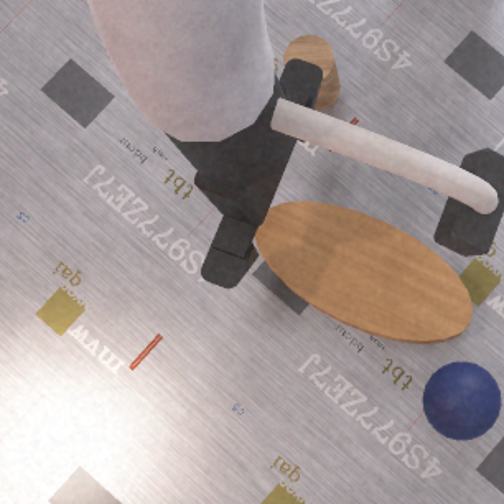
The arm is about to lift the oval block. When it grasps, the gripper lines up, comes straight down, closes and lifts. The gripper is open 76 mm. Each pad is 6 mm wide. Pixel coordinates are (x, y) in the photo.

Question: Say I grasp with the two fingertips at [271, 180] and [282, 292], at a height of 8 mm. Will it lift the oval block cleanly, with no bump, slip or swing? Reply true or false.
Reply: false
